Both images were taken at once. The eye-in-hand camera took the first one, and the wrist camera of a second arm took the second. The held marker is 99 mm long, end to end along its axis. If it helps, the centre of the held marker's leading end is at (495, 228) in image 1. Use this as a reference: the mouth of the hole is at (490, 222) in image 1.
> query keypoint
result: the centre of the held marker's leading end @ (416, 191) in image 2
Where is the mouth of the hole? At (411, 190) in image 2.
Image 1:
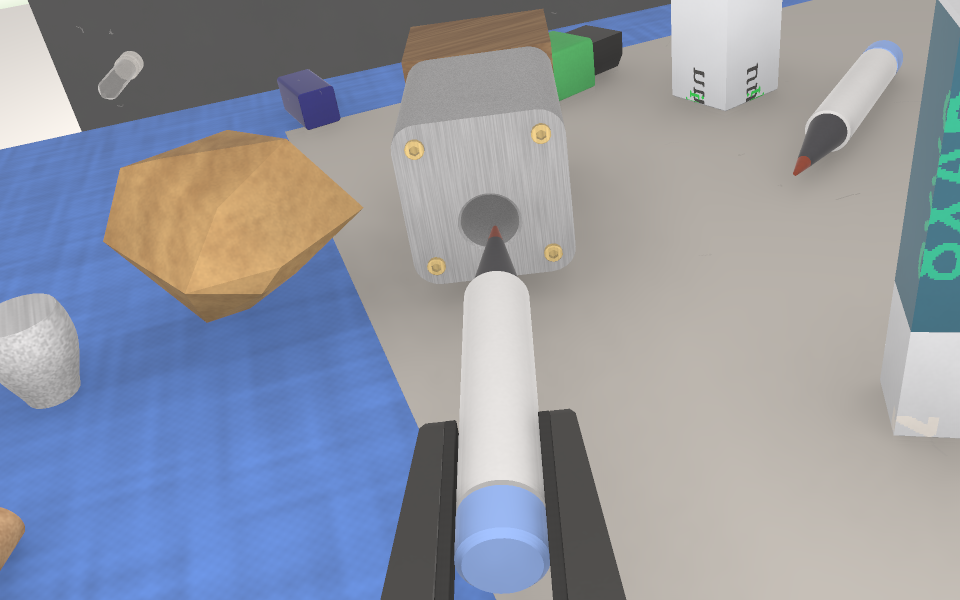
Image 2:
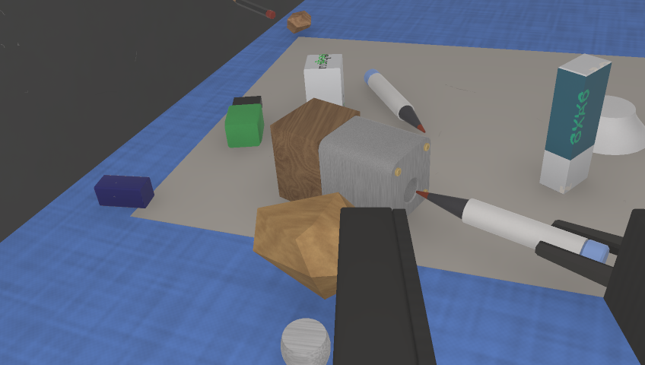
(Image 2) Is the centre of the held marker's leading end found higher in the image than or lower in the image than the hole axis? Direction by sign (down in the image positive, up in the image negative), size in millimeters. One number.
-0.5

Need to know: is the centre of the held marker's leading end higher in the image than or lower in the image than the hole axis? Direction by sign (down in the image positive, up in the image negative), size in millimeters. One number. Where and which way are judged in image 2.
-0.5

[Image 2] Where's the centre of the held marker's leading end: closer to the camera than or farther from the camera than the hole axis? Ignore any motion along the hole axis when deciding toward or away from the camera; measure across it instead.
Farther

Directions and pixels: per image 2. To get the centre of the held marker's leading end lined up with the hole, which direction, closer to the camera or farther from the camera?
Closer

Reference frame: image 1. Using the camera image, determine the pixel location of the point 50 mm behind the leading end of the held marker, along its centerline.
(497, 355)

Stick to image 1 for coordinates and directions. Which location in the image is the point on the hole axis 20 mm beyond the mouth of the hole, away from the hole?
(490, 265)

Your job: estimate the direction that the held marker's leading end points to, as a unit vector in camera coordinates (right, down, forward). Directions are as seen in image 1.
[0.00, -0.55, 0.84]

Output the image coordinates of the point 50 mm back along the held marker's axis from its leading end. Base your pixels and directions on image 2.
(503, 223)

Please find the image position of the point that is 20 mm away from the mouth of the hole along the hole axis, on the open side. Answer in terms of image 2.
(444, 202)

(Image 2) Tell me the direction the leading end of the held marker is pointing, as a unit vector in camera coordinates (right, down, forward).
[-0.78, -0.31, 0.54]

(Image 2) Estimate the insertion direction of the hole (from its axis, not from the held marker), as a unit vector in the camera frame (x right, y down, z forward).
[-0.78, -0.31, 0.54]

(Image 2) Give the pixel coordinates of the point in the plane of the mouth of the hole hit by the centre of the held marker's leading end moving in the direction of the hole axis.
(412, 190)

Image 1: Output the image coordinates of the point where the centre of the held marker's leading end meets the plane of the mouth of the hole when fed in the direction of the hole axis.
(494, 223)
